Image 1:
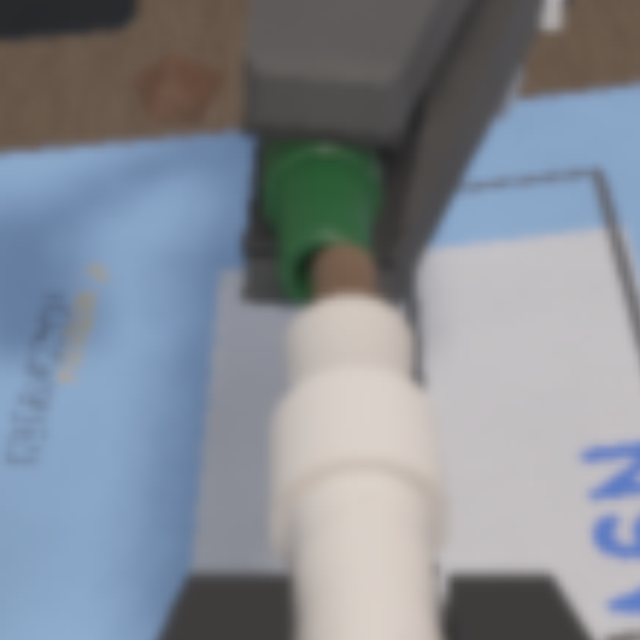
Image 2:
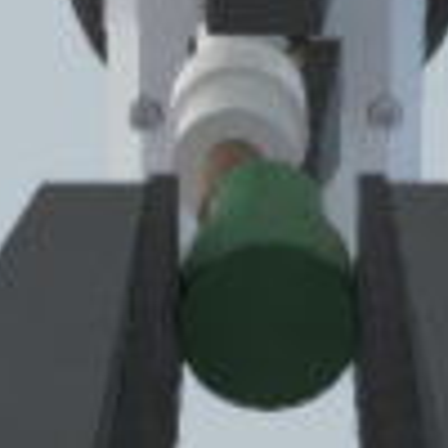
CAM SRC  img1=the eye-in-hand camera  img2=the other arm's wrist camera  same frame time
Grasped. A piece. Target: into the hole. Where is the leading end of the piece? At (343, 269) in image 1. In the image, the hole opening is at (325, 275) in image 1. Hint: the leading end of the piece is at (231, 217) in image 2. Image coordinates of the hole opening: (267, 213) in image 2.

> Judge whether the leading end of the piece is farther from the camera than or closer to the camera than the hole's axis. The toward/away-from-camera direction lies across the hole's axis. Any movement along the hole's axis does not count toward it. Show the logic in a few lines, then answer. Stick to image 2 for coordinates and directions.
Image 2: tip at (231, 217), hole at (267, 213)
Image 1: tip at (343, 269), hole at (325, 275)
Let g be the gap along the axis, d the offset away from image 2's camera, and s the offset to the right in image 2
s ≈ -2.8 mm
In image 2 it looks -0.3 mm out along the axis: 0.3 g - 0.95 d - 0.03 s = -0.3
In image 1 it looks -0.5 mm out along the axis: 0.52 g + 0.03 d + 0.85 s = -0.5
Solving: g = 3.5 mm, d = 1.5 mm
So: farther
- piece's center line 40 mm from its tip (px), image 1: (361, 552)
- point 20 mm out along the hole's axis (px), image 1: (331, 398)
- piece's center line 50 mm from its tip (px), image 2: (240, 74)
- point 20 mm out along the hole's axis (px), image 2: (267, 144)
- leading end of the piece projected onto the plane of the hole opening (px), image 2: (230, 231)
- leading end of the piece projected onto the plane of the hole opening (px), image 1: (342, 249)
